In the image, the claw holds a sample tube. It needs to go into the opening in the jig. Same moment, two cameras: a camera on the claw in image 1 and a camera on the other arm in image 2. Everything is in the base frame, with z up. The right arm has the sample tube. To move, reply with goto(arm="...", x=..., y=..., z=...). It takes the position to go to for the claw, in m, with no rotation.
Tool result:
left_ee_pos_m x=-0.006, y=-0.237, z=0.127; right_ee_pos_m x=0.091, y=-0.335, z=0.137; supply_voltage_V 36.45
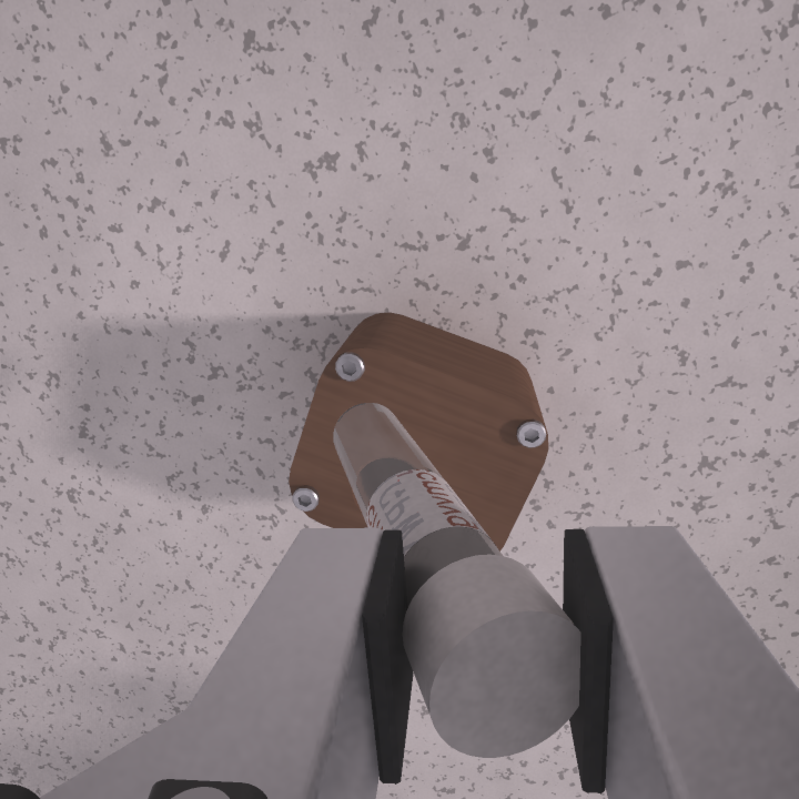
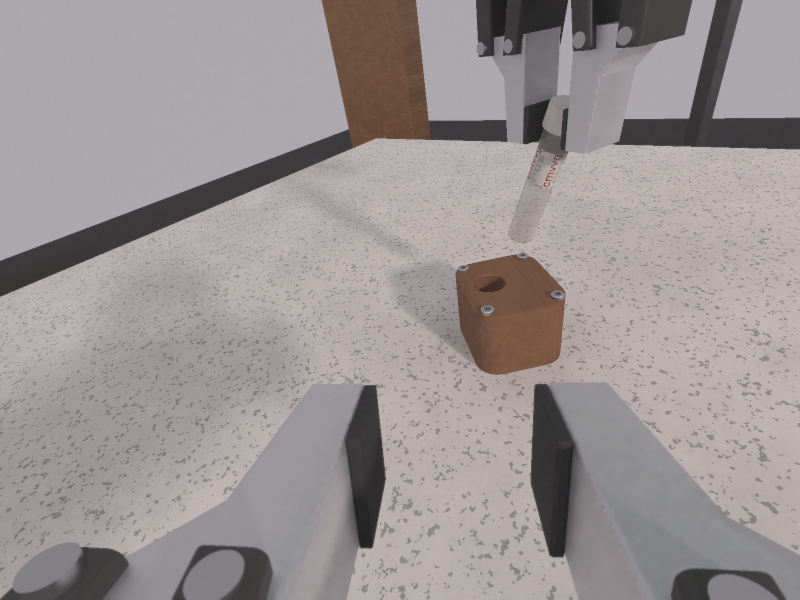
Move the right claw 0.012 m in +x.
goto(arm="right", x=0.103, y=-0.335, z=0.137)
